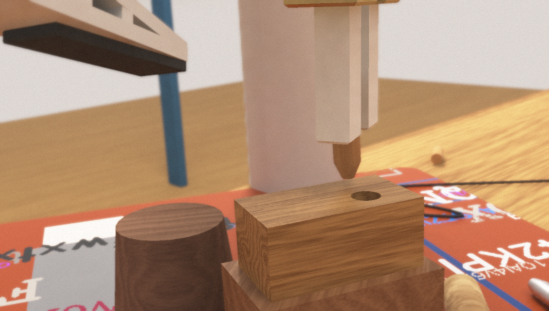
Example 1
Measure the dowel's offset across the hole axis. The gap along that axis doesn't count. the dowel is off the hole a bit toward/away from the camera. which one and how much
away, 13 mm
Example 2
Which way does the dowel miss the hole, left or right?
left
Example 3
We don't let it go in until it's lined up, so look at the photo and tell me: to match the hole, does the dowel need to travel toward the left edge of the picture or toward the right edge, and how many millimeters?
Toward the right edge, 6 mm
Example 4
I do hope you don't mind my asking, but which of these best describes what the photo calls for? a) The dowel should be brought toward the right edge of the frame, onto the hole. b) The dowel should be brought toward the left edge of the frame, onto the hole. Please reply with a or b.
a
